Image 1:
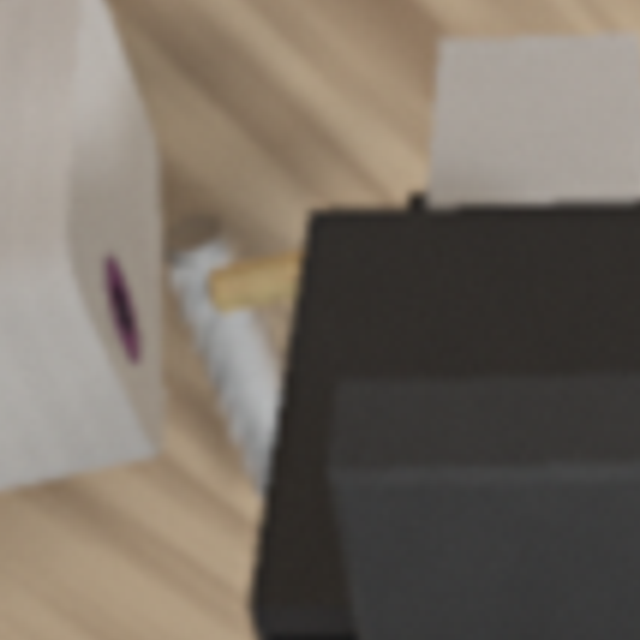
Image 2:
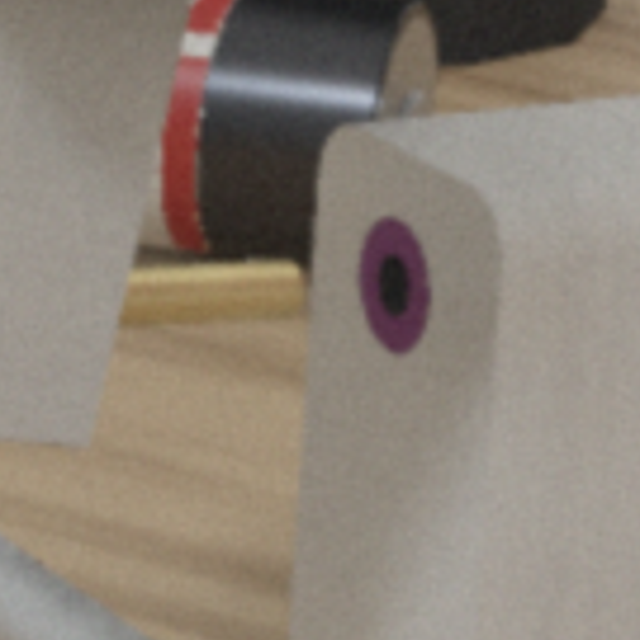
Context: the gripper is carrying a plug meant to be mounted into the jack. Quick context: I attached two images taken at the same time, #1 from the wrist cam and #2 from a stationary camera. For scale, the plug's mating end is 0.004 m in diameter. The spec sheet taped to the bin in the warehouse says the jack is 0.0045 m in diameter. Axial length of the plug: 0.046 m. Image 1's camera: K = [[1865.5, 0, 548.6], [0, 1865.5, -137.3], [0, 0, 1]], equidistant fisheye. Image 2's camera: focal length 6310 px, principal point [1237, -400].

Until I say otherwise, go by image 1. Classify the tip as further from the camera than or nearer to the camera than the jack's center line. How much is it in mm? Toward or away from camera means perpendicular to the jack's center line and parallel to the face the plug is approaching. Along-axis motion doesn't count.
0 mm
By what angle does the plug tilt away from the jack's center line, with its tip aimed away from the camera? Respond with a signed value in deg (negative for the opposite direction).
+3
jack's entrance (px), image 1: [122, 309]
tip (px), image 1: [210, 292]
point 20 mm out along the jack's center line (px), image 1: [350, 253]
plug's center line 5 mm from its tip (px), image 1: [268, 280]
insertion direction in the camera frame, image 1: [-0.97, 0.25, -0.06]
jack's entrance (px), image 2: [394, 285]
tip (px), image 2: [294, 289]
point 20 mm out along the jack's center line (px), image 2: [133, 316]
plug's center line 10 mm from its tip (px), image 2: [164, 295]
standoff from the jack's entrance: 8 mm
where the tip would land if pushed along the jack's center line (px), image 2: [395, 277]
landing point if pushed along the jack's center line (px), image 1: [122, 313]
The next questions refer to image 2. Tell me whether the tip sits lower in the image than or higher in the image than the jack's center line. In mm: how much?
higher, 1 mm
